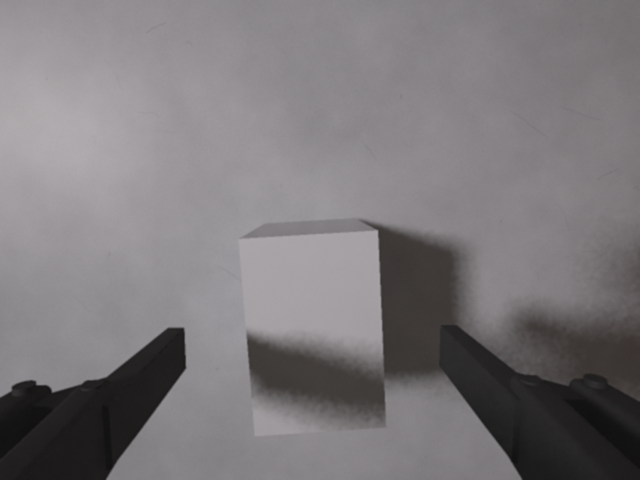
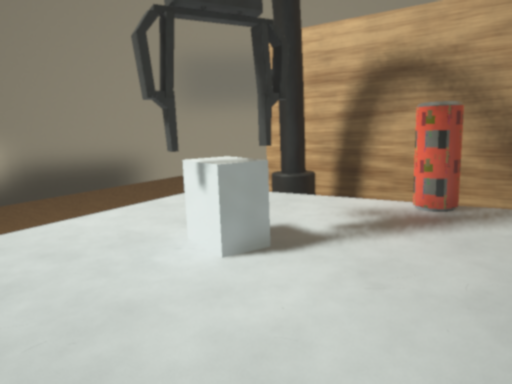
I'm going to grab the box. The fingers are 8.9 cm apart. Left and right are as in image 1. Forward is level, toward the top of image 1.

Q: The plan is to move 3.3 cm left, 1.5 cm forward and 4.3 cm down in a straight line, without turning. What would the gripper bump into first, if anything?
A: The box
